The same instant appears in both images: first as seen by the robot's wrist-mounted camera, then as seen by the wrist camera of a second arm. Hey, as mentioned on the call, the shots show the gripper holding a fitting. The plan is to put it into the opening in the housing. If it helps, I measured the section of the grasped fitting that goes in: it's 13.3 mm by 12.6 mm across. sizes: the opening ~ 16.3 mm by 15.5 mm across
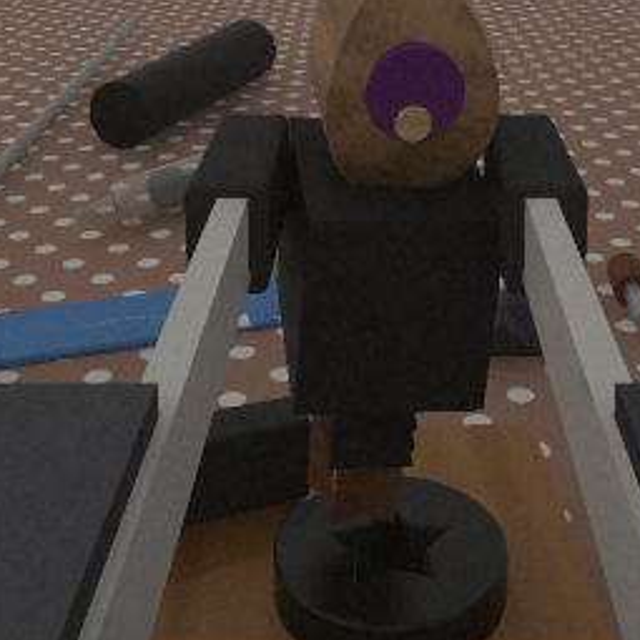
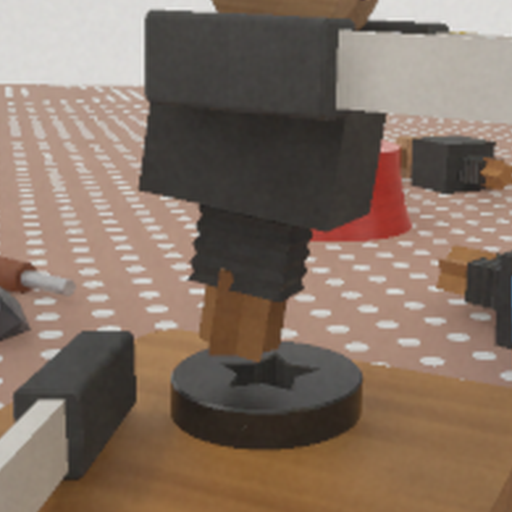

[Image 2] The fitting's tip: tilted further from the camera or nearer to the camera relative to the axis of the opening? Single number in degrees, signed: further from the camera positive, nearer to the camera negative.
-1

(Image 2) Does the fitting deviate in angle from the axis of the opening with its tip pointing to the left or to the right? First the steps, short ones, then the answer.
Tip at [237, 348]
50 mm back along its center line: [285, 36]
If it were straight, that would be at [242, 31]
The difference has a component of 43.3 px to the right
At about 6.67 px/mm, that's 43.3 / 6.67 = 6.5 mm
Its tail end leans asin(6.5 / 50) = 7° that way, so its tip points to the left
Answer: left

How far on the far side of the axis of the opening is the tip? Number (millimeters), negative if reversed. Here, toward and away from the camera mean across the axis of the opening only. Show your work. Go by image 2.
Image 2: tip at [237, 348], opening at [268, 372]
Image 1: tip at [356, 495], opening at [390, 543]
Let g be the gap along the axis, d the offset away from image 2's camera, and s the offset to the right in image 2
s ≈ -5.0 mm
In image 2 it looks 3.8 mm out along the axis: 0.93 g + 0.37 d + 0.01 s = 3.8
In image 1 it looks -4.7 mm across the axis (right is positive): 0.85 d + 0.53 s = -4.7
Solving: g = 5.1 mm, d = -2.4 mm
Answer: -2.4
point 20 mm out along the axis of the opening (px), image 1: [390, 405]
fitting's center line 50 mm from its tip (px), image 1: [389, 157]
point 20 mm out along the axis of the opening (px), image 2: [270, 254]
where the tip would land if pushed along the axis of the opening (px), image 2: [237, 377]
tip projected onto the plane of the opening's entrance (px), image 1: [356, 529]

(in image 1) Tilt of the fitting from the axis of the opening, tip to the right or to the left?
left
